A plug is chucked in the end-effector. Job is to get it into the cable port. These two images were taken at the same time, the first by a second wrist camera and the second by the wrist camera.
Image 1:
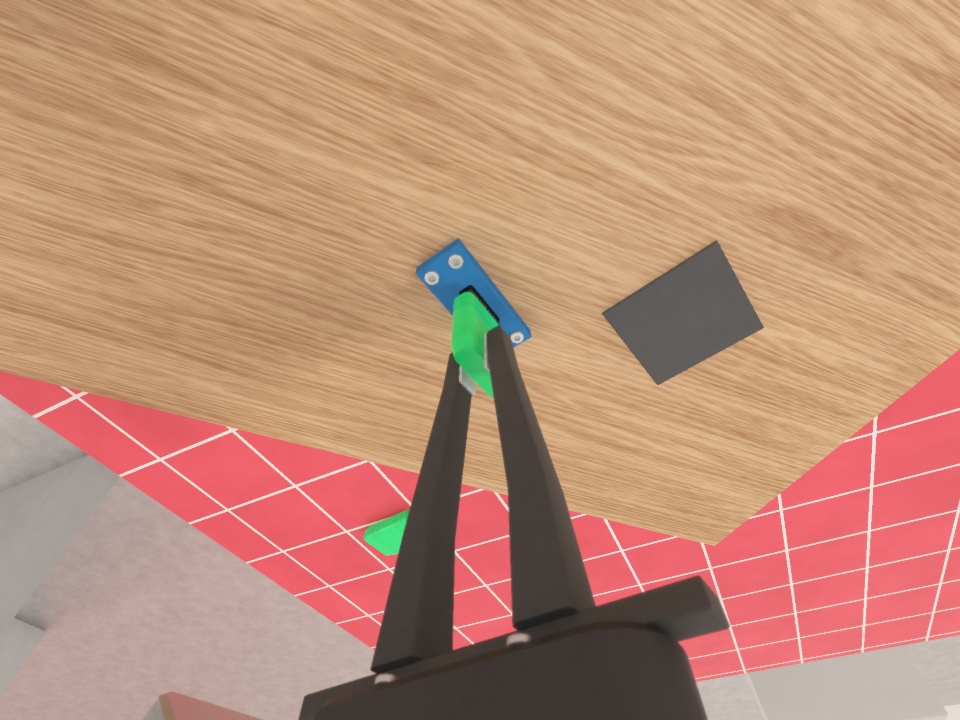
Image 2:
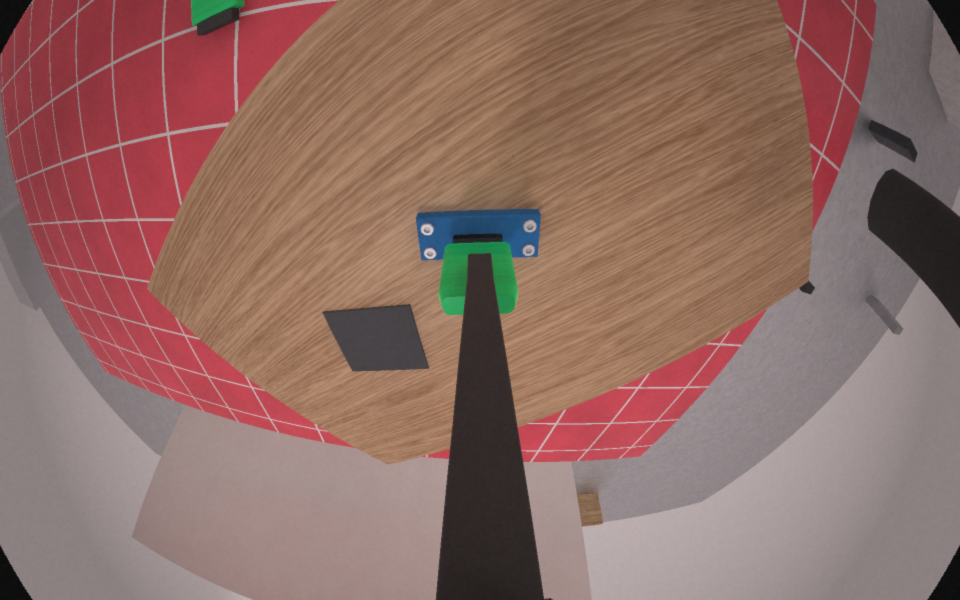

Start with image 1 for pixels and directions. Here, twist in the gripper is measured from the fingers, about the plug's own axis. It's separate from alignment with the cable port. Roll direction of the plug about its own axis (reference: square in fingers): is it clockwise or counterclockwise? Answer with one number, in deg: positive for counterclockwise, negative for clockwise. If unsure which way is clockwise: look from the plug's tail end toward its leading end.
0.0
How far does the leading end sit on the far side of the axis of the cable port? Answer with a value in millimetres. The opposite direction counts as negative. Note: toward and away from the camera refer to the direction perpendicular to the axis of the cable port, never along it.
+0.1
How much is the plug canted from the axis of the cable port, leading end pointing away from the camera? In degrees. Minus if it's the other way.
0.0
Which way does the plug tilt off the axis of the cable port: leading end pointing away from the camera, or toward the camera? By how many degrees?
0.0 deg
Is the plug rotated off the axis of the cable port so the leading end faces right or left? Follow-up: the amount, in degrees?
0.0 deg
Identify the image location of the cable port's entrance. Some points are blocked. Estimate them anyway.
[479, 307]
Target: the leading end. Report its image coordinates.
[480, 311]
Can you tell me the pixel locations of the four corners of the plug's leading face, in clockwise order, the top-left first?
[458, 297], [471, 288], [501, 325], [488, 332]
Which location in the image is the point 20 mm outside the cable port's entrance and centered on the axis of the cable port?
[480, 329]
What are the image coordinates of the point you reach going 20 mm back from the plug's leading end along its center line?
[480, 334]
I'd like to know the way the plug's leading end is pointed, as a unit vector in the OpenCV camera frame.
[-0.01, -0.60, 0.80]
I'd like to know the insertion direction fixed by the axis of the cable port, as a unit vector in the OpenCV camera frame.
[-0.01, -0.60, 0.80]
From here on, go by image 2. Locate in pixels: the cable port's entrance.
[477, 241]
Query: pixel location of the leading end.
[477, 244]
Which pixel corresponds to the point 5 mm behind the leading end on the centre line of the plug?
[477, 249]
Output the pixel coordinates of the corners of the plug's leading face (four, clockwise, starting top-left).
[452, 238], [502, 237], [502, 250], [453, 252]
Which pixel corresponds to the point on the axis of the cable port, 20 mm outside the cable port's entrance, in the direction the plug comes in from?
[478, 262]
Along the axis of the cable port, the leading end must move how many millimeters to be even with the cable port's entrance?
3.9 mm
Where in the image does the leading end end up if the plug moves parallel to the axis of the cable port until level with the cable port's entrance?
[477, 241]
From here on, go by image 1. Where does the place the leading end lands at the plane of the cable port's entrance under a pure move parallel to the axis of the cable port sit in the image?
[479, 307]
